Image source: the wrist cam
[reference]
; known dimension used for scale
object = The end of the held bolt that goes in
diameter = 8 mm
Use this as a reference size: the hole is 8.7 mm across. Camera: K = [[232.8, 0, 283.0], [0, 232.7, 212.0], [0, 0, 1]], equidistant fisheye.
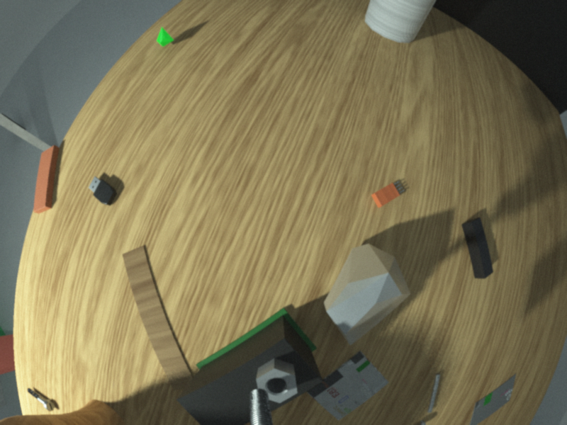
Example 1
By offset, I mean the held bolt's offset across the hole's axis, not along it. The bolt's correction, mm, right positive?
7.3 mm

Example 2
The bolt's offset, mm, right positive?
-7.3 mm

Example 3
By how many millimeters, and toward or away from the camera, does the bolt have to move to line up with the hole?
3.5 mm toward the camera.

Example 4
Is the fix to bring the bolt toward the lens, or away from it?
Toward the lens, 3.5 mm.

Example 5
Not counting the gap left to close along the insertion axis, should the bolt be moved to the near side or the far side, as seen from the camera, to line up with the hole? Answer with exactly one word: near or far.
near

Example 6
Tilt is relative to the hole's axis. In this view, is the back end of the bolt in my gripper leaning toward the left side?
No

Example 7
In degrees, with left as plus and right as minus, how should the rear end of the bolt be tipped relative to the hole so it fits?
+6°

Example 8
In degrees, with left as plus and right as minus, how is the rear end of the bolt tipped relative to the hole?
-6°
